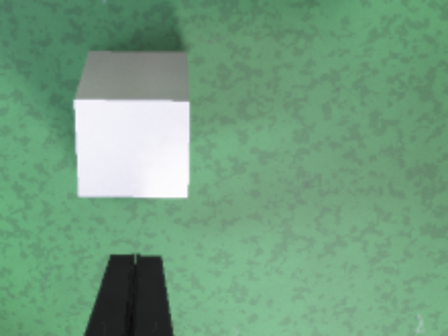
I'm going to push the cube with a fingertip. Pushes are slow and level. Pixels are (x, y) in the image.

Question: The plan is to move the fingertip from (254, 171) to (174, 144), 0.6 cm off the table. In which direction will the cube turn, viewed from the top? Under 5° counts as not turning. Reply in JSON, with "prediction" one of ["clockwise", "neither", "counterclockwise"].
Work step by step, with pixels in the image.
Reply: In the image, it goes mostly left.
The center of mass is at (135, 120). Projected to the push's height, it's at (136, 108).
The push's line passes below the center of mass.
Pushing left, below the center of mass, turns it clockwise.
Answer: {"prediction": "clockwise"}
